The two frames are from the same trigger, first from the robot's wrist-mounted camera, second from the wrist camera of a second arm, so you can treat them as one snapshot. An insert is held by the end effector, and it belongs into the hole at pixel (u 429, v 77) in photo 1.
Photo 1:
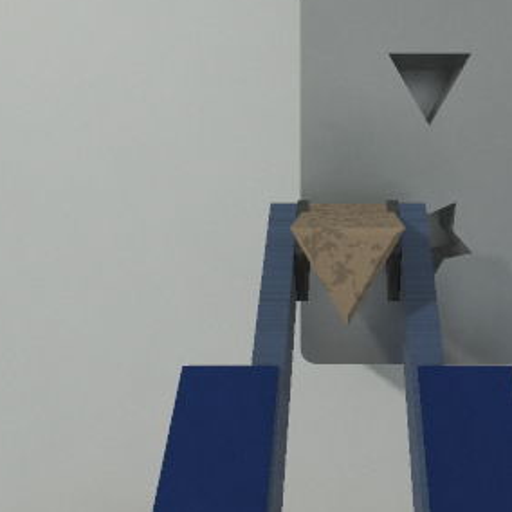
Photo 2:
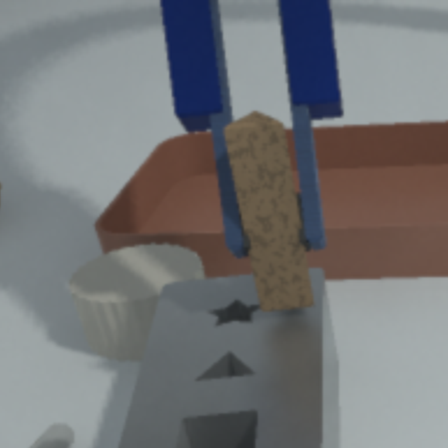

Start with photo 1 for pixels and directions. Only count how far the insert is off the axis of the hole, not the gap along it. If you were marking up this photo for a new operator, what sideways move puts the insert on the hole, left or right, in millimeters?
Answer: Right, 19.5 mm
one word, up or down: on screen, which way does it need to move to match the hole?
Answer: up
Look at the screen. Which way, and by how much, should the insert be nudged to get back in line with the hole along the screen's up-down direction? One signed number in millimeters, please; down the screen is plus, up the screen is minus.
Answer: -35.3 mm
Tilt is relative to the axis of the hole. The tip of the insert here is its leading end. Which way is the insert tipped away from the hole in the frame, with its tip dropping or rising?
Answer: rising
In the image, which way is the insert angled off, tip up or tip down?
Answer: Tip up
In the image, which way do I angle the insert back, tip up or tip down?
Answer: Tip down
